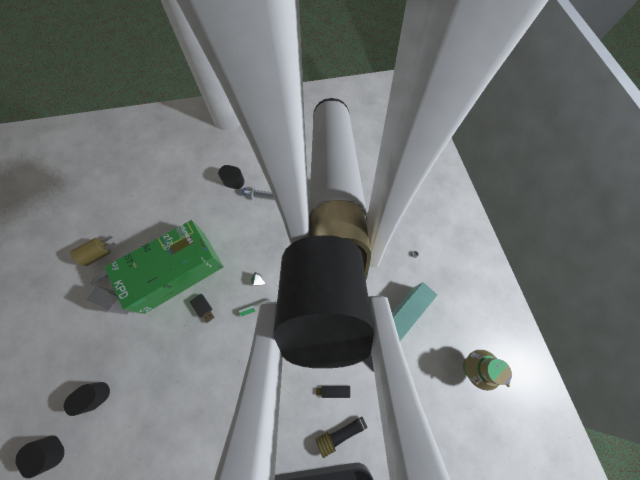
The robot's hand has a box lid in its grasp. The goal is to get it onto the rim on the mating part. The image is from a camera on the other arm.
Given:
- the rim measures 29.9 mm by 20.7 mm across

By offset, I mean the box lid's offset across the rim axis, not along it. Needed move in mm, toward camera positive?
-2.4 mm
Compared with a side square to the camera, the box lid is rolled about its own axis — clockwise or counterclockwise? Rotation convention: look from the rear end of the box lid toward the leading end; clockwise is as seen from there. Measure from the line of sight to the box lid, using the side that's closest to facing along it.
counterclockwise
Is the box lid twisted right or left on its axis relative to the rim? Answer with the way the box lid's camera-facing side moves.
left
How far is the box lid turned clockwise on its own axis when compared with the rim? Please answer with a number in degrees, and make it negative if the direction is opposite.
-4
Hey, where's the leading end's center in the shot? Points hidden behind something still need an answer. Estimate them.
(323,271)
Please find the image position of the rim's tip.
(339,268)
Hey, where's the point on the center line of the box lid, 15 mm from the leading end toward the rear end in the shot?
(324,311)
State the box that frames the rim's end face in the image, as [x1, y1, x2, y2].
[309, 237, 371, 292]
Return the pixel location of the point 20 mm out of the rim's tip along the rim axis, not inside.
(342,320)
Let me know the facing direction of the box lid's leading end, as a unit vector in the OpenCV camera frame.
[-0.01, -0.73, 0.68]
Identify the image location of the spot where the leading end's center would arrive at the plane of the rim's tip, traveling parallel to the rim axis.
(323,264)
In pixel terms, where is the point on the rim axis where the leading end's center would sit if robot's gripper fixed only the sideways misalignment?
(339,275)
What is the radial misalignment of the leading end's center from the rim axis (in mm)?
6.0 mm
